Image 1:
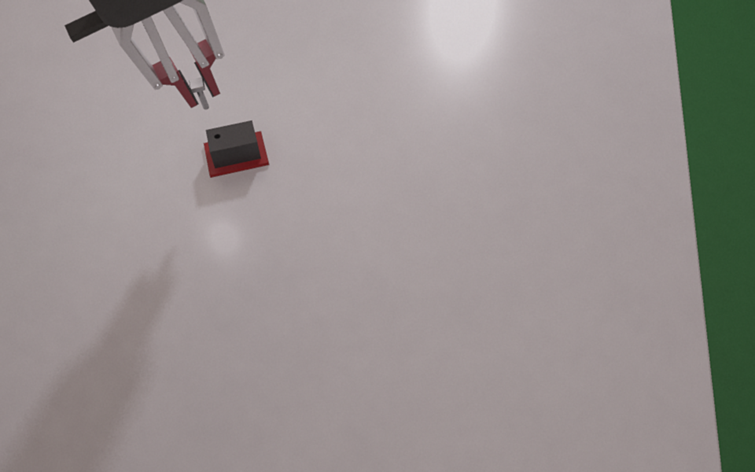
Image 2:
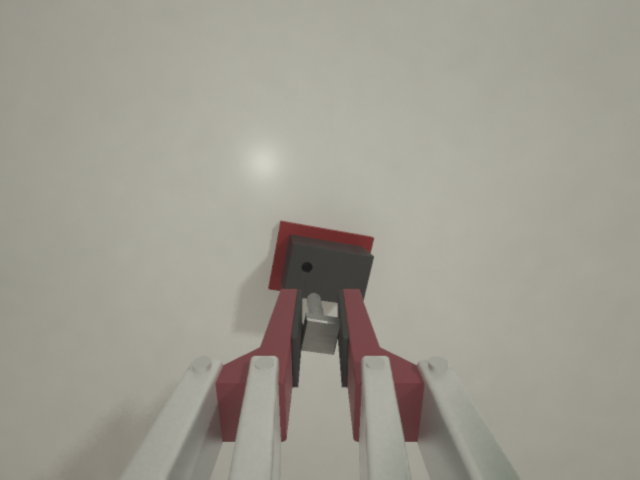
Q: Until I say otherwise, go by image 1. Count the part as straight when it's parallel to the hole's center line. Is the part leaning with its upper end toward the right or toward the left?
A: Its upper end is leaning toward the left.
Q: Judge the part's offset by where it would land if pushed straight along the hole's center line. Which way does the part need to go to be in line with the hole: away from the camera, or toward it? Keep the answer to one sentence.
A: It needs to go away from the camera.
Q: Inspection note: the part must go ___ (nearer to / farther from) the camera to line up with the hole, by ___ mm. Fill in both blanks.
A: Farther from, 1.5 mm
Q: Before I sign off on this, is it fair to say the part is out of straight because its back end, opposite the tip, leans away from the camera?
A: No
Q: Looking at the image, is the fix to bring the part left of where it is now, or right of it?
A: The fix is to bring it right.
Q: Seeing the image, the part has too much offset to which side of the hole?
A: The left
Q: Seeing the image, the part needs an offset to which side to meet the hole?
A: The right
